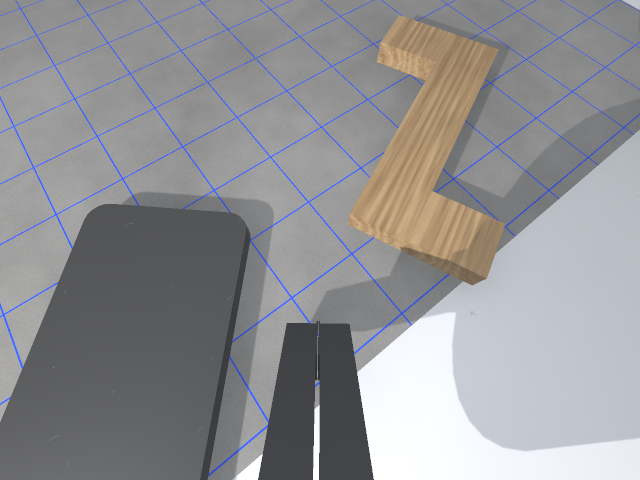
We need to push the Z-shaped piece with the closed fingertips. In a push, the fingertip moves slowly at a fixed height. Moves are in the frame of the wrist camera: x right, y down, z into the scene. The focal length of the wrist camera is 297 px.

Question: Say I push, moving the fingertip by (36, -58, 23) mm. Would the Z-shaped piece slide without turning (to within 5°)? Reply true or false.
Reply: true
